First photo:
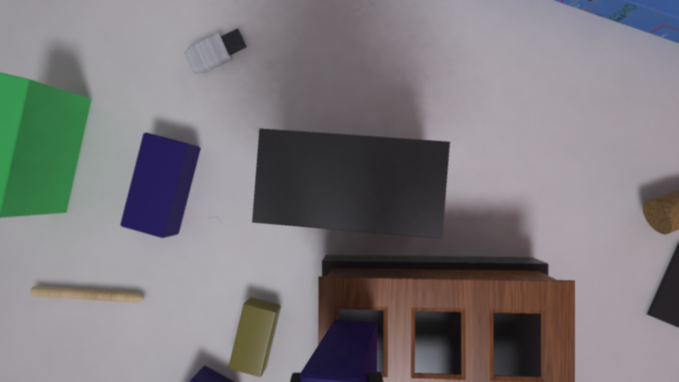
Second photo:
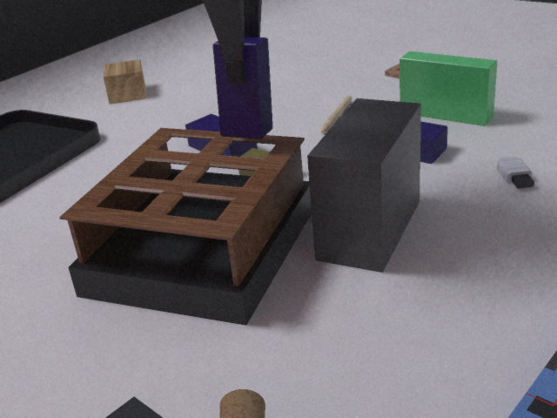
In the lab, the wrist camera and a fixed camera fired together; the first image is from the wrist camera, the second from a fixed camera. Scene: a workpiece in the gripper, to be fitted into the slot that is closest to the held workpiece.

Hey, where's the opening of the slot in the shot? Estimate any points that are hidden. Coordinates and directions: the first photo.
[361, 341]
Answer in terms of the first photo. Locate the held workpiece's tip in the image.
[355, 350]
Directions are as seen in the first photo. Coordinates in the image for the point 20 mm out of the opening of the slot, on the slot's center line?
[360, 357]
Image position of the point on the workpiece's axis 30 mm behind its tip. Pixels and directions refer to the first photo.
[344, 378]
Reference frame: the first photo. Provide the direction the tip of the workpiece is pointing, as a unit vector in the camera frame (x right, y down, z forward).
[0.19, 0.00, 0.98]
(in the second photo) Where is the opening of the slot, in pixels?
[248, 148]
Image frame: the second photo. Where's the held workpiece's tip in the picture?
[247, 133]
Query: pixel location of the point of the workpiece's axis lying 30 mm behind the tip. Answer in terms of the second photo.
[243, 88]
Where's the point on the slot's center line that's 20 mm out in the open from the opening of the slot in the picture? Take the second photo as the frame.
[244, 119]
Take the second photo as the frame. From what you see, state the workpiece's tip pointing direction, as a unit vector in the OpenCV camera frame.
[0.05, 0.91, 0.41]
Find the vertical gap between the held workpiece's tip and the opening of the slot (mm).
9.5 mm
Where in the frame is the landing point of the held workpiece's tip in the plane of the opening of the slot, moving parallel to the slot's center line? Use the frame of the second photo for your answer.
[248, 146]
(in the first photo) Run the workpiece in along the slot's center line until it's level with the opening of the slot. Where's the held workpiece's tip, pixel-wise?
[356, 342]
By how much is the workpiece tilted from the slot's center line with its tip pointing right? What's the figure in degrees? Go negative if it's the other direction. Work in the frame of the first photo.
7
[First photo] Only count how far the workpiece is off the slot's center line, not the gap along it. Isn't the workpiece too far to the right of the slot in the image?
No
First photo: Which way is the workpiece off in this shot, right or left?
It's off to the left.
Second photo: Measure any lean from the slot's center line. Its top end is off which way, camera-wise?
Away from the camera.
